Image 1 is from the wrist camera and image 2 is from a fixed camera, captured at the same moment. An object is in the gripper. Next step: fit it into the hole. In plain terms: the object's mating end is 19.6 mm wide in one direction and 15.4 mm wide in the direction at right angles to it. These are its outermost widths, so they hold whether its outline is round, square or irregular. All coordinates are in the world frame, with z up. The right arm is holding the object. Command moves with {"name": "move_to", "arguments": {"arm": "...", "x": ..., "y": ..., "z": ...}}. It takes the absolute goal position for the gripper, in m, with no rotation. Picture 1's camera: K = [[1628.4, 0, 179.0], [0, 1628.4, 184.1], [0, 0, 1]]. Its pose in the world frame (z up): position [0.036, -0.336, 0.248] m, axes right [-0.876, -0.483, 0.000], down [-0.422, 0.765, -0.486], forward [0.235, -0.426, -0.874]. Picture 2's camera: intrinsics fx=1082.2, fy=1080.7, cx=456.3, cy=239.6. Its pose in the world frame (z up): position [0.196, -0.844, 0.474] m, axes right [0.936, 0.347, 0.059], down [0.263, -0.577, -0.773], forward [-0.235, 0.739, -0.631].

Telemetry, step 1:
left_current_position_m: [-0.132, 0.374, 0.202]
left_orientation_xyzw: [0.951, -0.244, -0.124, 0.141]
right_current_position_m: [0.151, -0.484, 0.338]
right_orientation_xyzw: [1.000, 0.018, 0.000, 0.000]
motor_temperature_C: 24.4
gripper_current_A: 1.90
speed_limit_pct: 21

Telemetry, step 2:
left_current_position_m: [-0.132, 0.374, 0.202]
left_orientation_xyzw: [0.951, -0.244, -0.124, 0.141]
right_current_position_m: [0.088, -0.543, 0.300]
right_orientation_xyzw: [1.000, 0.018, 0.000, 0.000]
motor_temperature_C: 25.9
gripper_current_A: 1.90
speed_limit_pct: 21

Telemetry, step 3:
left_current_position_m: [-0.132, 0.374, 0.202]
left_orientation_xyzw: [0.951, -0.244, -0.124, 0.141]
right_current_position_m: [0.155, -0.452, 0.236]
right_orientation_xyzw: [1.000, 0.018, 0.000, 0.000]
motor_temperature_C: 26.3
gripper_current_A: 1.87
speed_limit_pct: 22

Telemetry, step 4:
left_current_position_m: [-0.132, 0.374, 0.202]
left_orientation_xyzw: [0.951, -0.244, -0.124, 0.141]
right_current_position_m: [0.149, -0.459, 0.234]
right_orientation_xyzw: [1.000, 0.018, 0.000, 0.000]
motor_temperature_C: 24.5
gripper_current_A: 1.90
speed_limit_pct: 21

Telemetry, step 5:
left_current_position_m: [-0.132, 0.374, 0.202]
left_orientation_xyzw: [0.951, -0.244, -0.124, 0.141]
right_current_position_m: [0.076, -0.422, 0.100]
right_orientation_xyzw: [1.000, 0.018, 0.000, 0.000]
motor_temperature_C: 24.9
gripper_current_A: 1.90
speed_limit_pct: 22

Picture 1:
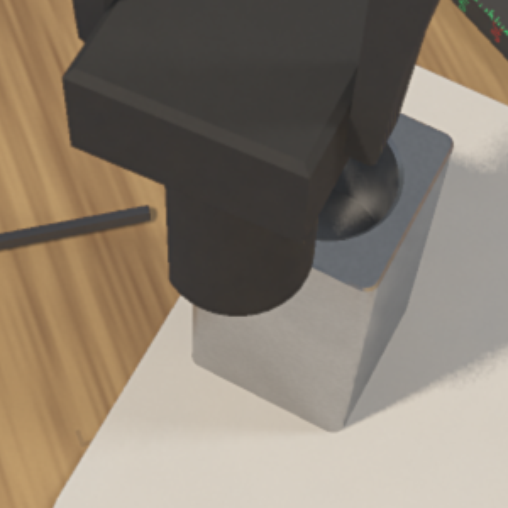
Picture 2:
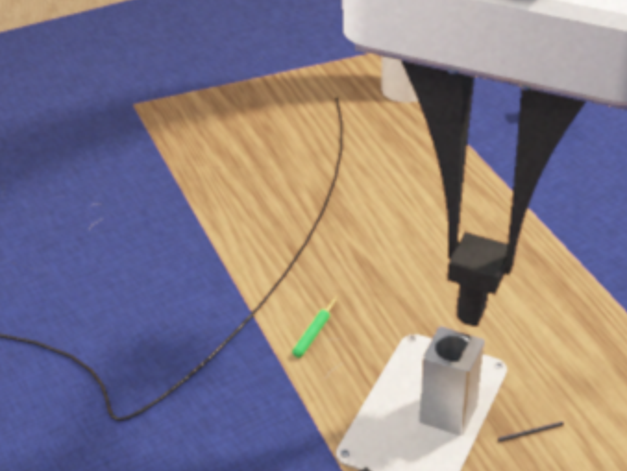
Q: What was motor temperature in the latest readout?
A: 24.9 C

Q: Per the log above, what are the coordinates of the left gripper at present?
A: [-0.132, 0.374, 0.202]

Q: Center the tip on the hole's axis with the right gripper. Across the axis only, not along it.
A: {"name": "move_to", "arguments": {"arm": "right", "x": 0.073, "y": -0.442, "z": 0.100}}

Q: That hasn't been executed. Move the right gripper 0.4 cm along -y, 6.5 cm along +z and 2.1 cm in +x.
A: {"name": "move_to", "arguments": {"arm": "right", "x": 0.097, "y": -0.426, "z": 0.165}}
